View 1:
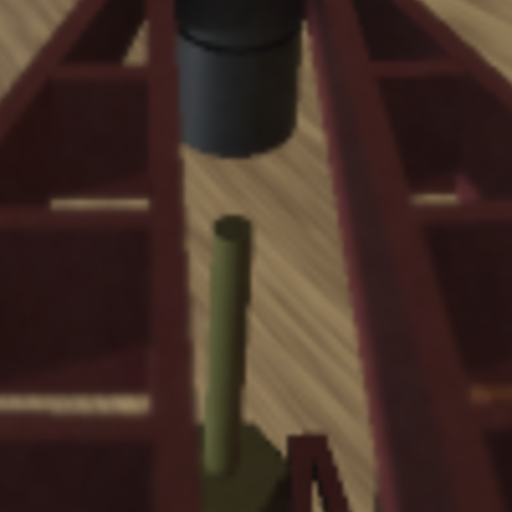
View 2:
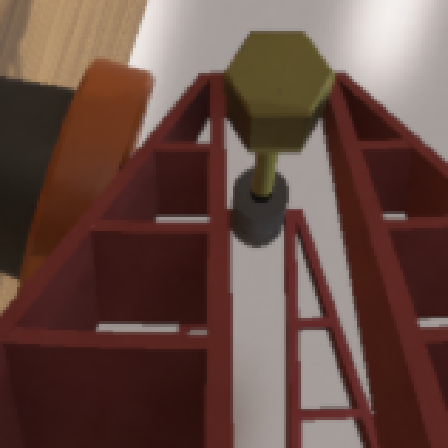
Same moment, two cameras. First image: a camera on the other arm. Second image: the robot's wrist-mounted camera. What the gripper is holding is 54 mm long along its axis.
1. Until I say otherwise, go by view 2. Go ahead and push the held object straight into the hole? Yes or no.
No. Shift the held object 2.8 mm away from the camera. Then push it straight in.
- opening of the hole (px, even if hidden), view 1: x=232, y=117
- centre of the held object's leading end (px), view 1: x=233, y=227
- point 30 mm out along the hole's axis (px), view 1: x=222, y=326
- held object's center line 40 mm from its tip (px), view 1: x=220, y=472
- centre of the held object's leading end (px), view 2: x=262, y=186
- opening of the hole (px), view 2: x=261, y=193
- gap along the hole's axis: 12.3 mm
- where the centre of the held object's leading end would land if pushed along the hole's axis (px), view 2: x=259, y=205
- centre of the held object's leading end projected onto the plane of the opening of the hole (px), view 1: x=238, y=135
